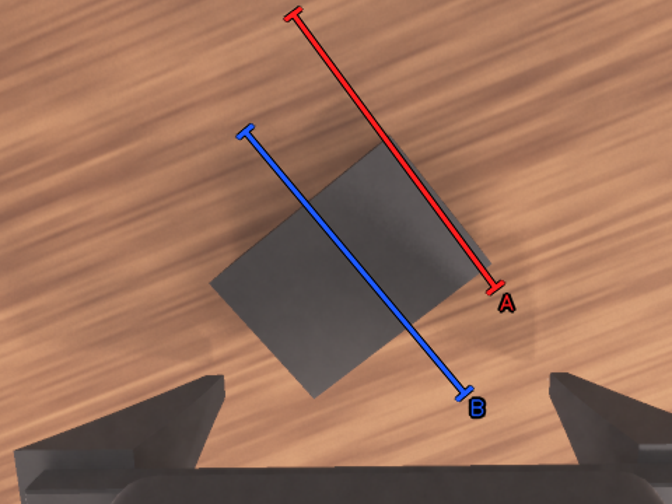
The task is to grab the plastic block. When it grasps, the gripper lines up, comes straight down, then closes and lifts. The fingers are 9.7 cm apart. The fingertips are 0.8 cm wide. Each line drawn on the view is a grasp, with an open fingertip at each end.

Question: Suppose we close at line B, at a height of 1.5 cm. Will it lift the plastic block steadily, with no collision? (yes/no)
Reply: yes
